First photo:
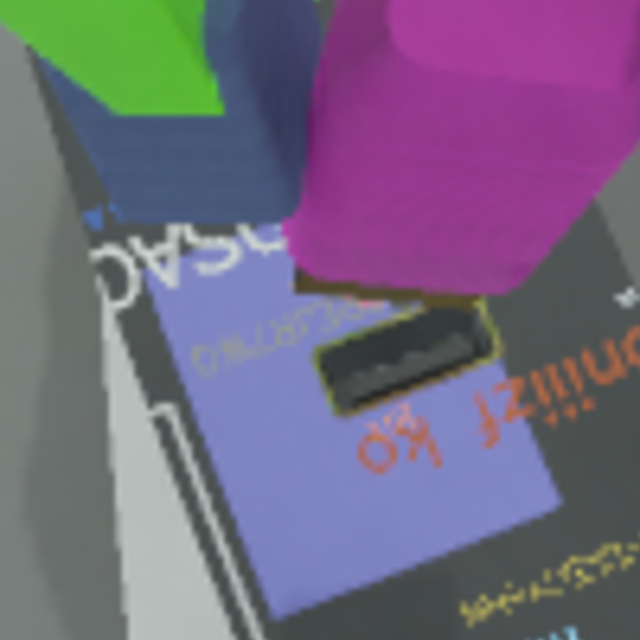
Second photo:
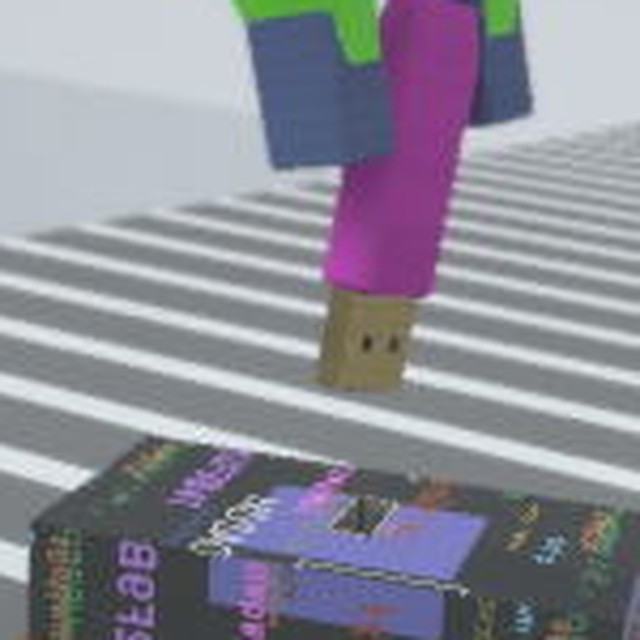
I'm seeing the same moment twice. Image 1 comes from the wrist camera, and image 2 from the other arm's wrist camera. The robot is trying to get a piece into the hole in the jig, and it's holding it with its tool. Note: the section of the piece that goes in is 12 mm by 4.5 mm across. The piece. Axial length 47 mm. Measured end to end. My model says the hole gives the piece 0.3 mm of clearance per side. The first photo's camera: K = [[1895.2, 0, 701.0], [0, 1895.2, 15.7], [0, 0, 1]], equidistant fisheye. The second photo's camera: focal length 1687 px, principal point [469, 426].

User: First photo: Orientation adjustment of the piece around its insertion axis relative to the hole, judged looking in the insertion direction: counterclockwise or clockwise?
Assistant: counterclockwise
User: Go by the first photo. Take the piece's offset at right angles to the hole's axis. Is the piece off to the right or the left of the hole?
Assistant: It's off to the left.
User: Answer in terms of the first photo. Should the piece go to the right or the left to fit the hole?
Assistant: It should go to the right.
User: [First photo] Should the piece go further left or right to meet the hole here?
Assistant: right
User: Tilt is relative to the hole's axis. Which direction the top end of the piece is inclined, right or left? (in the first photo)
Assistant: It is inclined to the right.
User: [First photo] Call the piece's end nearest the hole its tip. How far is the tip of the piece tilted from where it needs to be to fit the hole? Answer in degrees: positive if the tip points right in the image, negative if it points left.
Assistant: -10°
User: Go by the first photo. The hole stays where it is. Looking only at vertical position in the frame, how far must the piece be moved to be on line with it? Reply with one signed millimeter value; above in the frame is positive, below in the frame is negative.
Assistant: -2.0 mm
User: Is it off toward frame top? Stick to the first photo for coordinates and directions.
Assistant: Yes
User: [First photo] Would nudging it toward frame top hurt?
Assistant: Yes
